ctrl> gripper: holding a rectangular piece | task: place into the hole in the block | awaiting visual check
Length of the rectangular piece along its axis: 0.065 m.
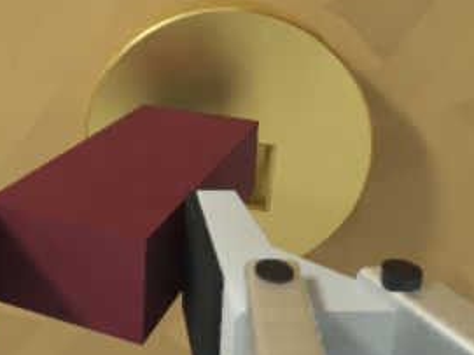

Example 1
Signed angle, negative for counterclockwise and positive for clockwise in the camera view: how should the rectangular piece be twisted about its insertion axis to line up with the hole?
3°

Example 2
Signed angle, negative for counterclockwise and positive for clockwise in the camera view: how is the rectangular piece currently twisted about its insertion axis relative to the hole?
-3°

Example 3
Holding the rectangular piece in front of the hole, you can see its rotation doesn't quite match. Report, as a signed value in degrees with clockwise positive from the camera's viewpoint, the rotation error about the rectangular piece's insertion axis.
-3 degrees

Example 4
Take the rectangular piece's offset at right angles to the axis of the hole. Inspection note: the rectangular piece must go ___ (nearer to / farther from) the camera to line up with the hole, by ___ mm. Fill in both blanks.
Farther from, 14.2 mm

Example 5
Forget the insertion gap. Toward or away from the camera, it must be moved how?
Away from the camera

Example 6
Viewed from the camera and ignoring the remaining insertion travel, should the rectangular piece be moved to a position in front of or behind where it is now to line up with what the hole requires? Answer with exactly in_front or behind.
behind

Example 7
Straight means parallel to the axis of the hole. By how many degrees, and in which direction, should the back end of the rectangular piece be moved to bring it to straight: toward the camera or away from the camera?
5°, away from the camera

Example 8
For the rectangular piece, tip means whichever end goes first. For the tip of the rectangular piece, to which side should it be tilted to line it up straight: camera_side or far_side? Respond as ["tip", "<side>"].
["tip", "camera_side"]

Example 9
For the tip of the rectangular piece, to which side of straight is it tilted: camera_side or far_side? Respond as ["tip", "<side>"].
["tip", "far_side"]

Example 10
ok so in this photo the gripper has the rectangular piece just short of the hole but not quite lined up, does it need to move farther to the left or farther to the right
farther to the right

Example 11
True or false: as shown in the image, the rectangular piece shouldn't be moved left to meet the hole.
True

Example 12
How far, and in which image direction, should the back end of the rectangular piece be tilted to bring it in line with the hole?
18° to the right

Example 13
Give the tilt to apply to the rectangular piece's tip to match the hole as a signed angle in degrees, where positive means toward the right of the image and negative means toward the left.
-18°
